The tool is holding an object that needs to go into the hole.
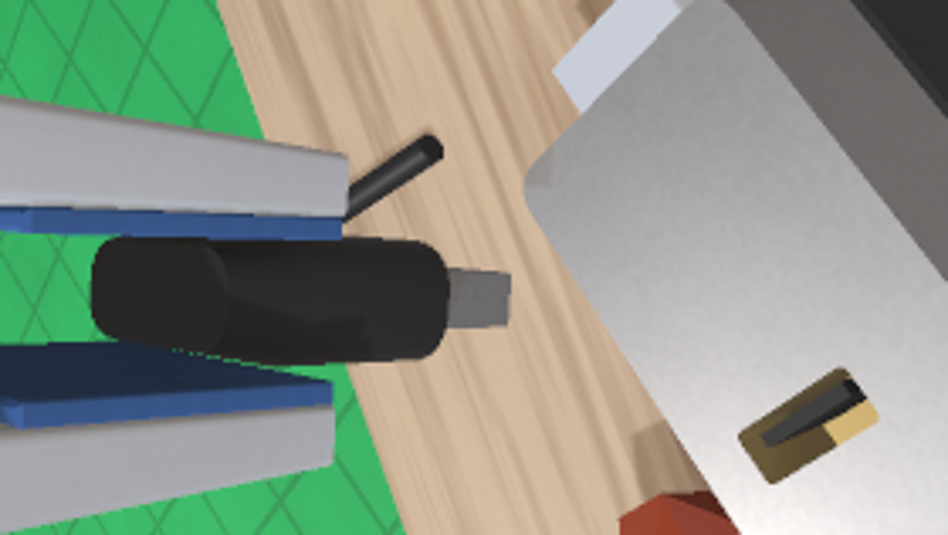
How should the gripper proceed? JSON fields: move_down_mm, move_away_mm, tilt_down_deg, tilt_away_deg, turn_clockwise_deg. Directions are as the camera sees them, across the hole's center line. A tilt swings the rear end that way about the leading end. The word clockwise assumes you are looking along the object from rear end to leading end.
{"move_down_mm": 20.0, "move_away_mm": -12.7, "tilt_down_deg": 8, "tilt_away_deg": 9, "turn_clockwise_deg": -38}
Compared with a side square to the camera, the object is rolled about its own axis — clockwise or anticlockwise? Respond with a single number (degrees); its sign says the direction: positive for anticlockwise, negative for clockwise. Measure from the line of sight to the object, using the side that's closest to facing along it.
-5
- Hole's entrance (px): [805, 427]
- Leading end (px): [453, 293]
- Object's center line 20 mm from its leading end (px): [289, 293]
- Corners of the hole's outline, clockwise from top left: [734, 435], [842, 363], [882, 419], [770, 487]
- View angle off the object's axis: 38°
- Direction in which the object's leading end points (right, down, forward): [0.74, 0.02, 0.67]
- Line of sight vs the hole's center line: 34°
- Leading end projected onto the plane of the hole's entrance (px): [605, 253]
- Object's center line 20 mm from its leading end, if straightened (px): [273, 341]
